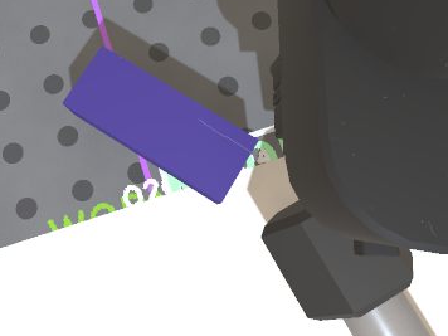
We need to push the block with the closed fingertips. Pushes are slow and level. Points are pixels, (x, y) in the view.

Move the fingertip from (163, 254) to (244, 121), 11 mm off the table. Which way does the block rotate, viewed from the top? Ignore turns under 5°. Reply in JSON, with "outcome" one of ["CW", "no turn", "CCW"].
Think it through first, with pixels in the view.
In the view, it goes mostly up.
The center of mass is at (160, 126).
The push's line passes right of the center of mass.
Pushing up, right of the center of mass, turns it counterclockwise.
Answer: {"outcome": "CCW"}
